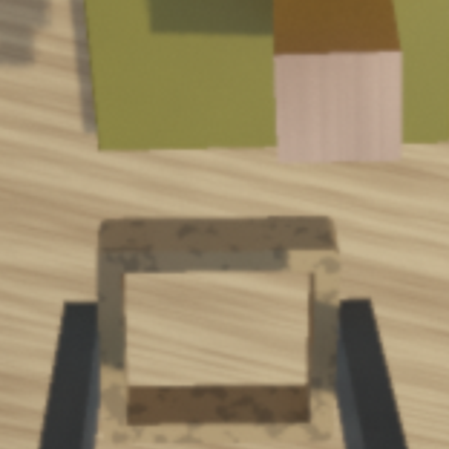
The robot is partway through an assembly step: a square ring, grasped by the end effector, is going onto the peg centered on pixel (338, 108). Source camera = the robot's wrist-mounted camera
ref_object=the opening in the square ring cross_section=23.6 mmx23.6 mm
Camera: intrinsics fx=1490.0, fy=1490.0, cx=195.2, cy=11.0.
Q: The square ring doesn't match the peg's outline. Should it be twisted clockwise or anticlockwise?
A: anticlockwise
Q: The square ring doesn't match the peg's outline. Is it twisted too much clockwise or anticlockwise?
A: clockwise
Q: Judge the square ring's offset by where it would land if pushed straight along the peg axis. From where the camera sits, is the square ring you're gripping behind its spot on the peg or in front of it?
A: Behind
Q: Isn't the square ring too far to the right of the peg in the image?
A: No
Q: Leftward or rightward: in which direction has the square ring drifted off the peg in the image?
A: Leftward
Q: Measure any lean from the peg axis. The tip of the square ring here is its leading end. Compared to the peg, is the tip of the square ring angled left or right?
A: Left.
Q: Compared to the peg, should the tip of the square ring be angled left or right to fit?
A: Right.
